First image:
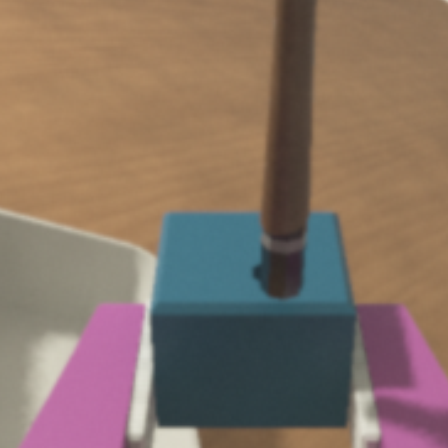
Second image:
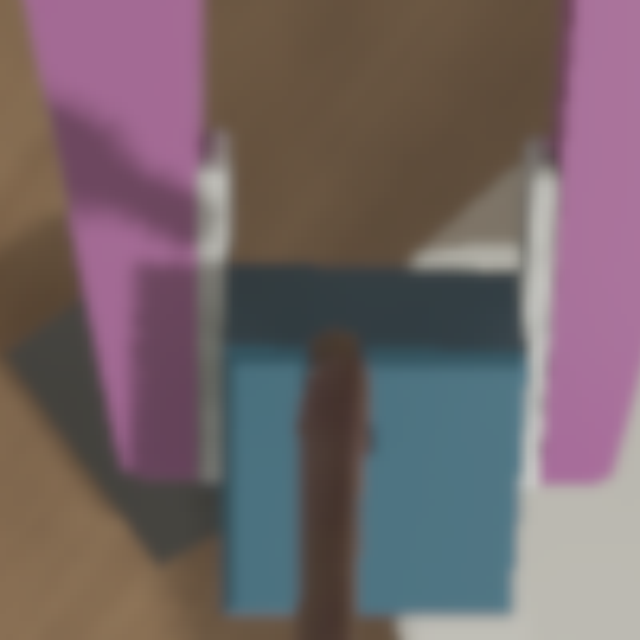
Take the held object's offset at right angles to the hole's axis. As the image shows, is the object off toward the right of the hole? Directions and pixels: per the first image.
Yes

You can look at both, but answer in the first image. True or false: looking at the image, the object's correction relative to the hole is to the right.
False

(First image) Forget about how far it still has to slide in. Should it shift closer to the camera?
No
